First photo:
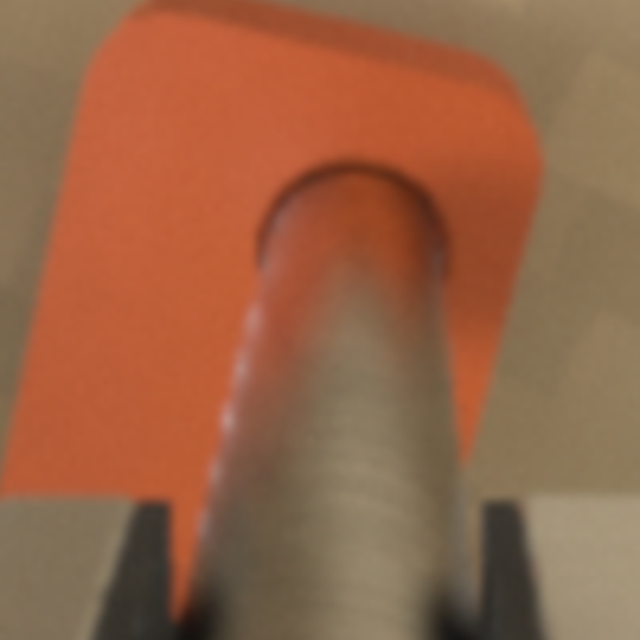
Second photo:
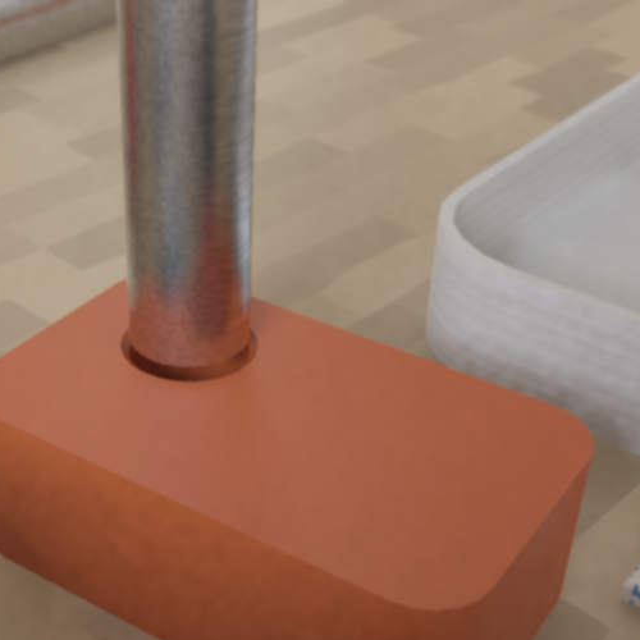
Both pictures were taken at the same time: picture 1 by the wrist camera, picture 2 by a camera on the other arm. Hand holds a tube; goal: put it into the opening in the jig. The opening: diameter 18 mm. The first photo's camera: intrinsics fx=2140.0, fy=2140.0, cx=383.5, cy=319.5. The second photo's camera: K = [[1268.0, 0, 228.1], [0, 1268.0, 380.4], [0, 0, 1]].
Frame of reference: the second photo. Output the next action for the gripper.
It's lined up and straight, so slide it straight in.
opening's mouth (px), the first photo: [353, 254]
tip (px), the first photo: [353, 258]
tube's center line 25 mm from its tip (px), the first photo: [349, 321]
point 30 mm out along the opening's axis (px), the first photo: [349, 333]
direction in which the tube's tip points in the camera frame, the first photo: [0.00, -0.26, 0.97]
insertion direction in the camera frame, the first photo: [0.00, -0.27, 0.96]
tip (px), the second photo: [189, 333]
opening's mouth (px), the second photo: [189, 343]
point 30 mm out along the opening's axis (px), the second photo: [190, 155]
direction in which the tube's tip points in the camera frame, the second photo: [-0.01, 0.83, 0.56]
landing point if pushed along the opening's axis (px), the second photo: [189, 343]
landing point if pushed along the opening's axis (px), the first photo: [353, 254]
